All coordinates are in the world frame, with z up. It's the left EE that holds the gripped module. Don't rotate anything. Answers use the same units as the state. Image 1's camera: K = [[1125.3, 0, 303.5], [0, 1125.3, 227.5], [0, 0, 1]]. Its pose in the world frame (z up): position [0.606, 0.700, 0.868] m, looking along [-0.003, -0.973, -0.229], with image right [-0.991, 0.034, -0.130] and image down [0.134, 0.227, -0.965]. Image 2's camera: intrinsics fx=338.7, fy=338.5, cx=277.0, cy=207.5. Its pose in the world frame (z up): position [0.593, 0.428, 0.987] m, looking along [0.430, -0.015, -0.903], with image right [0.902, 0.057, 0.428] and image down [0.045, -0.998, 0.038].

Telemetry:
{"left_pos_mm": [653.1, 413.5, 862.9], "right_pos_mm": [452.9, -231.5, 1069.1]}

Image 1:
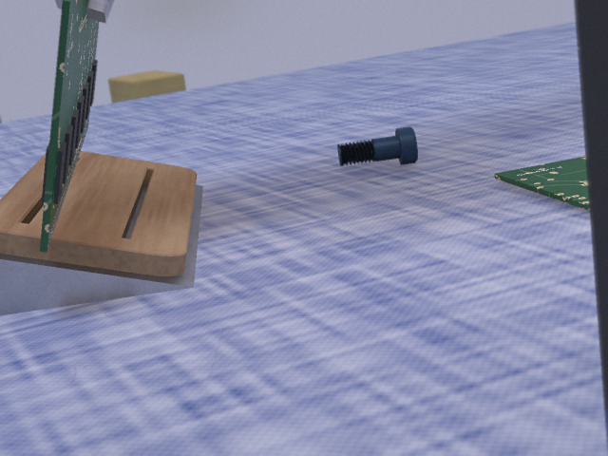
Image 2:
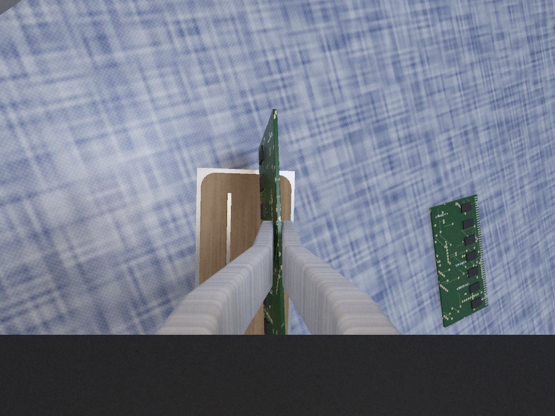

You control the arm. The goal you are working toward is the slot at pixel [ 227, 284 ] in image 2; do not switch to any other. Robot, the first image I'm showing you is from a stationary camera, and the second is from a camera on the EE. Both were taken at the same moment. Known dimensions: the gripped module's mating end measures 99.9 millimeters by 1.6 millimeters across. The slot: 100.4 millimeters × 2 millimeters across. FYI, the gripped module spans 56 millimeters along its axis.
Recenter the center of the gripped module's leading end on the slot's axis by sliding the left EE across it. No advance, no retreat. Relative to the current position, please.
[-16.4, -26.1, -5.4]
